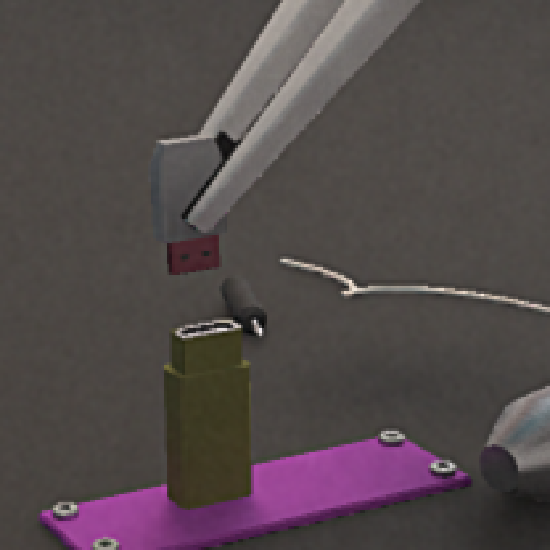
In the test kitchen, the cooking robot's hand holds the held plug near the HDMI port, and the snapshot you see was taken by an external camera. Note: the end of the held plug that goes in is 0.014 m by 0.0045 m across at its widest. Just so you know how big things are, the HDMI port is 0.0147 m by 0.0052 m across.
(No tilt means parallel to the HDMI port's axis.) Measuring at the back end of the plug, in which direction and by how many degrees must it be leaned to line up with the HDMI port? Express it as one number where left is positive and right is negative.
-2°
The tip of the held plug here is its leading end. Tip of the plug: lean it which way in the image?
Left
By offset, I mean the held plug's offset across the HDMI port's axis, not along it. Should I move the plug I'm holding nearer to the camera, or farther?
I should move it nearer.
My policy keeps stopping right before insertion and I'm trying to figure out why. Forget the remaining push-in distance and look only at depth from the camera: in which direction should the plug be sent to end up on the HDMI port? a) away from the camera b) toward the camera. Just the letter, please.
b
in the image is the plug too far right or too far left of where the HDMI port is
too far left
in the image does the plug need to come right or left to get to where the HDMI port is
right
